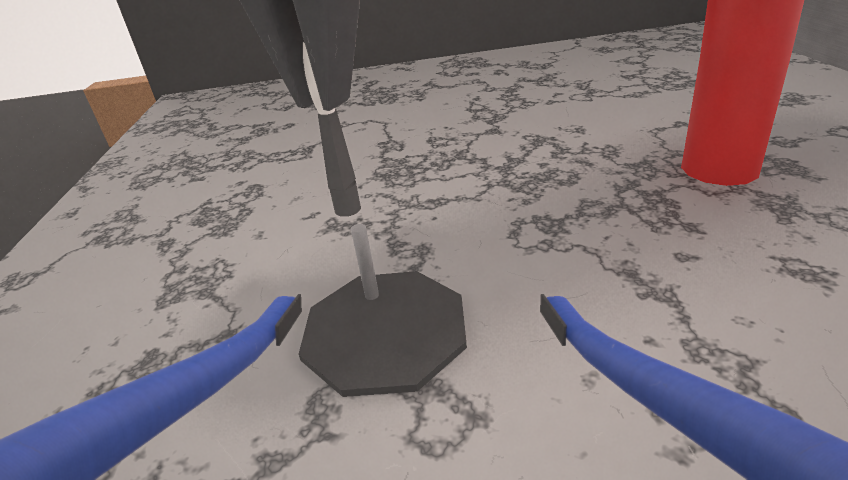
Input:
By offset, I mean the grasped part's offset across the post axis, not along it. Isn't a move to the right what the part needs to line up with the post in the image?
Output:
Yes

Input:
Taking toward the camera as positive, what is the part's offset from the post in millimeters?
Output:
-2.9 mm

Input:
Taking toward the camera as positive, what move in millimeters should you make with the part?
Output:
2.9 mm

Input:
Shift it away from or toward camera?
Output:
Toward
